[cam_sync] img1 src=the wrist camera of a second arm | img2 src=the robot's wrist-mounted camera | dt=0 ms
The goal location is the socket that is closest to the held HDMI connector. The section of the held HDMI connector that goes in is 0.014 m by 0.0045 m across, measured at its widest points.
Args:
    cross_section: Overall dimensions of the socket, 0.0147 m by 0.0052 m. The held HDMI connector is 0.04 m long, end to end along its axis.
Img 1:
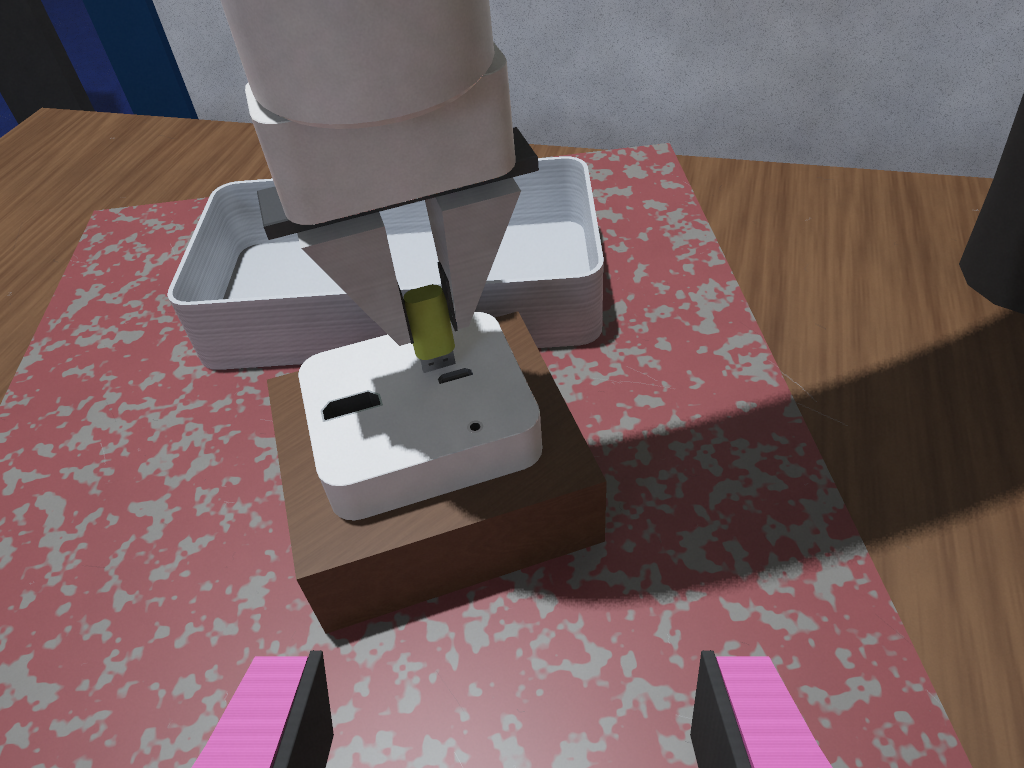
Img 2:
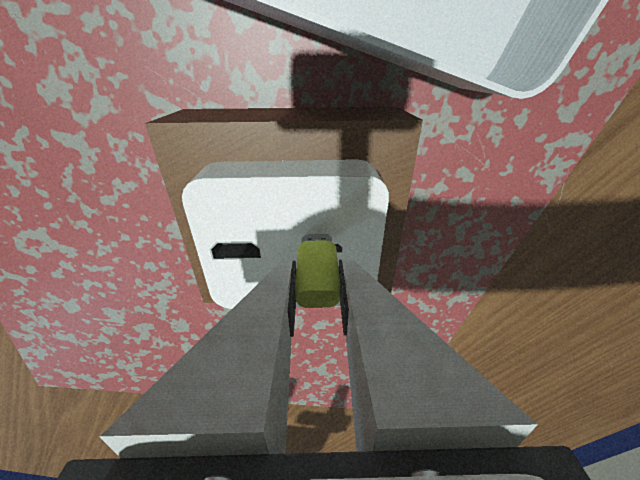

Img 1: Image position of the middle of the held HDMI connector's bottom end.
[438, 365]
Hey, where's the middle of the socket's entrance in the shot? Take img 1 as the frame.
[454, 375]
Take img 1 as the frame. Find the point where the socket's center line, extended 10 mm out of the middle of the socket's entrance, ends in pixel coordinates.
[451, 358]
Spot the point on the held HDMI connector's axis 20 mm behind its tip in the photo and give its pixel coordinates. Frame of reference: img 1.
[431, 330]
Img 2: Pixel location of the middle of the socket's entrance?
[327, 248]
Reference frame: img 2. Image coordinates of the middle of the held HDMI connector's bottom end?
[316, 237]
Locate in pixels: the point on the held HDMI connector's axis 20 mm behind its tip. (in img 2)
[317, 264]
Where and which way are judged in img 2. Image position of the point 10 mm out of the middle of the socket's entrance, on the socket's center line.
[328, 260]
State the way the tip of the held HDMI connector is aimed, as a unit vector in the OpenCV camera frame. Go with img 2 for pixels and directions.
[-0.02, -0.55, 0.84]
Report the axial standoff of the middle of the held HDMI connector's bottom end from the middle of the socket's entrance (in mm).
1.2
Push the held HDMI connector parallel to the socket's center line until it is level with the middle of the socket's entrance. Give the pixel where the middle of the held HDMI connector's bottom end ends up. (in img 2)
[316, 236]
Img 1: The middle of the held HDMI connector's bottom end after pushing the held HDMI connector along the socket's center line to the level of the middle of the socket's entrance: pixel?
[439, 367]
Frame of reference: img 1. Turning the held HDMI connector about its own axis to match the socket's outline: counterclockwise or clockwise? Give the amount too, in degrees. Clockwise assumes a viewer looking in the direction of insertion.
0°
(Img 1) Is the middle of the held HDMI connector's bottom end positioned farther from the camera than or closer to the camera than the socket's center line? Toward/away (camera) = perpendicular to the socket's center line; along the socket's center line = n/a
farther
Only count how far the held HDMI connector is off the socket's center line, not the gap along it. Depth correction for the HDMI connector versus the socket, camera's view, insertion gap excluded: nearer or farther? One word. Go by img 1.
nearer
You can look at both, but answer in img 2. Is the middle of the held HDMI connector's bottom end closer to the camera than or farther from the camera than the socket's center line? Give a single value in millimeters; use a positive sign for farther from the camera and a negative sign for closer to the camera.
-7.3
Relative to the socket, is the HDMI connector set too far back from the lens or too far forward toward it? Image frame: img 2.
Too far forward toward the lens, 7.3 mm.
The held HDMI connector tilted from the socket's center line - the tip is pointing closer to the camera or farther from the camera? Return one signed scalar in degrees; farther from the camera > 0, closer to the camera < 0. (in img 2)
0
